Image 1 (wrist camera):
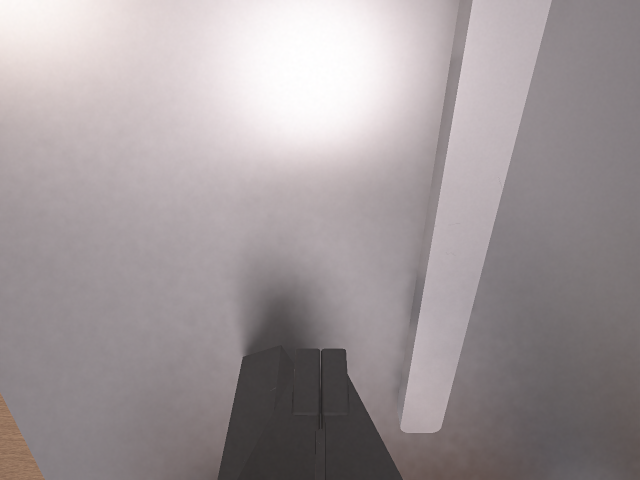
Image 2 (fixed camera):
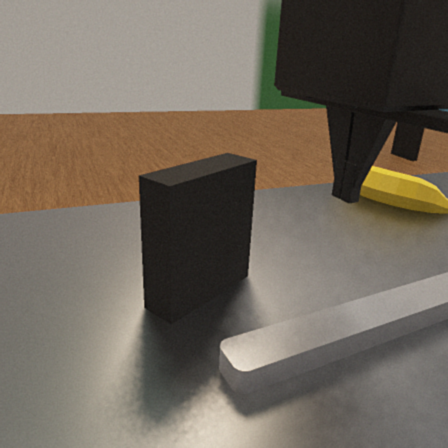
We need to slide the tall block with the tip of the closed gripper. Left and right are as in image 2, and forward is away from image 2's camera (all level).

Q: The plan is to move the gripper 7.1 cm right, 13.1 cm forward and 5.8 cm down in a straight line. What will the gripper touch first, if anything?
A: The table
